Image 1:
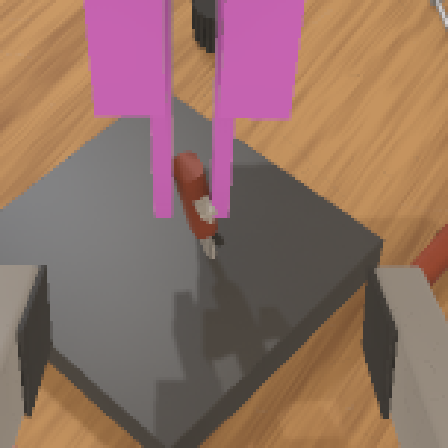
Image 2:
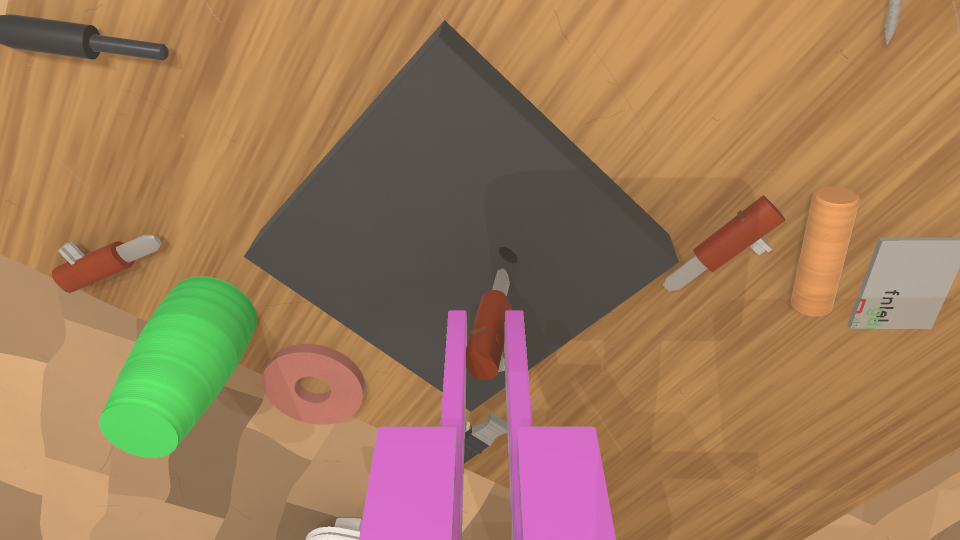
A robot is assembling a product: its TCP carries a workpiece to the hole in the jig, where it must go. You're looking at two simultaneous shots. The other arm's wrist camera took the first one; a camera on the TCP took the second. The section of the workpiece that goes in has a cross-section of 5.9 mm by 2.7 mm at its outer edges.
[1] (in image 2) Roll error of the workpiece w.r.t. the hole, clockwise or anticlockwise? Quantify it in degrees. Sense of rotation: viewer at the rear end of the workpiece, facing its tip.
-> 20° clockwise
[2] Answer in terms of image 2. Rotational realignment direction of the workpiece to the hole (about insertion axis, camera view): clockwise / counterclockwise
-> counterclockwise
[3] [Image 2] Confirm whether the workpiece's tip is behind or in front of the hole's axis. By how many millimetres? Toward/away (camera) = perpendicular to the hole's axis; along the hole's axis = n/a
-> 5.9 mm behind
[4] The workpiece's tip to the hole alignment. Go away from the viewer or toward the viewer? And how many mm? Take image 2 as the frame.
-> 5.9 mm toward
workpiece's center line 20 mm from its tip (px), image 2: (492, 319)
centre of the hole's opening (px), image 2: (508, 255)
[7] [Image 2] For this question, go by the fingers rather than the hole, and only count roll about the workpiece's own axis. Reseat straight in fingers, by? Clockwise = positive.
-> +27°
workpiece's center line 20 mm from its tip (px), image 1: (198, 209)
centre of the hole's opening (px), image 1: (214, 237)
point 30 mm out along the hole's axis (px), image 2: (505, 326)
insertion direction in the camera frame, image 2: [0.05, -0.57, 0.82]
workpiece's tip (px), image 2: (504, 273)
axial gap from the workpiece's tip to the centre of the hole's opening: 0.3 mm
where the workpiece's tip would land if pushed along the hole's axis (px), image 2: (504, 272)
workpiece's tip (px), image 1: (211, 254)
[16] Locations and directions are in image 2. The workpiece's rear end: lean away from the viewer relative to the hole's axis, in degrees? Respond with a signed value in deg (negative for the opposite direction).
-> 0
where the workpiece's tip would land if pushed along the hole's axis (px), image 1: (211, 255)
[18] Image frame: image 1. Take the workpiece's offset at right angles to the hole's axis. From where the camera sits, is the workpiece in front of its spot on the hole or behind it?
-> in front
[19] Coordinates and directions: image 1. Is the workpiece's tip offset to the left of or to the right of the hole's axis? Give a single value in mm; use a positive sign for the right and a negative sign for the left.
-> -1.1
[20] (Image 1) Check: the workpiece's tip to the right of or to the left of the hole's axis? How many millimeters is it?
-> 1.1 mm left
